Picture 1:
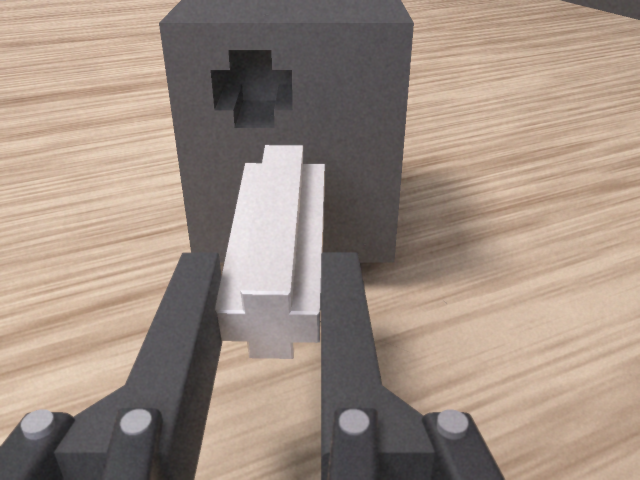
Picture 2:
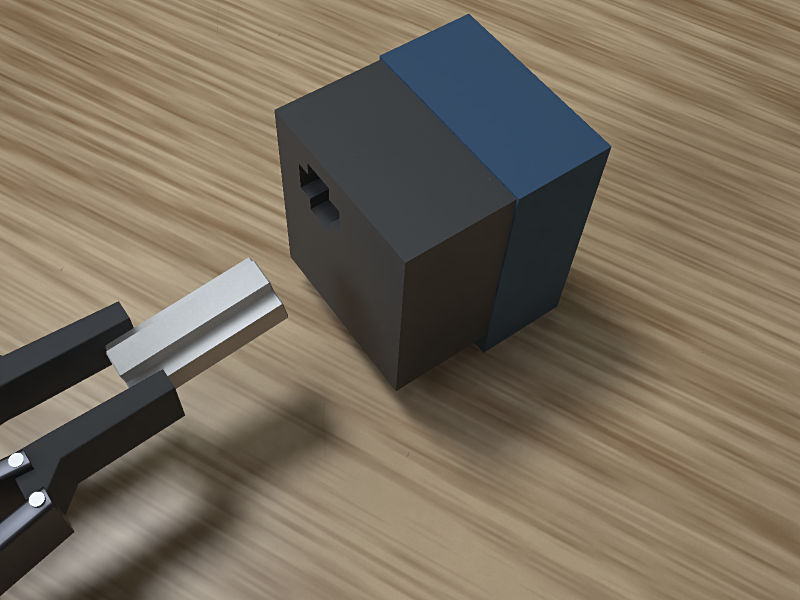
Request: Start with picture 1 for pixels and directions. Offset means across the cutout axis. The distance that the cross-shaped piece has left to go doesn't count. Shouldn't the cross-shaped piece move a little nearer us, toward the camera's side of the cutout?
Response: Yes
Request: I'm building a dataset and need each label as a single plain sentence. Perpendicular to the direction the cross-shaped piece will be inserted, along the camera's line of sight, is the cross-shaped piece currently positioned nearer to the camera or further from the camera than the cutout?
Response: It is positioned further from the camera.
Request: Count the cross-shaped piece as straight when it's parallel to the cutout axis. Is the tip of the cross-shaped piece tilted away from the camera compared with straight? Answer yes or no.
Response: no
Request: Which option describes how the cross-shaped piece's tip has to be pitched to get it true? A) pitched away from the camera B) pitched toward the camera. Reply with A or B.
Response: A
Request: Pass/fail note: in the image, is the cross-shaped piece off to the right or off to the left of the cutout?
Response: Off to the right
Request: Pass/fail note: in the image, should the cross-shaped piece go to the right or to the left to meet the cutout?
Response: To the left
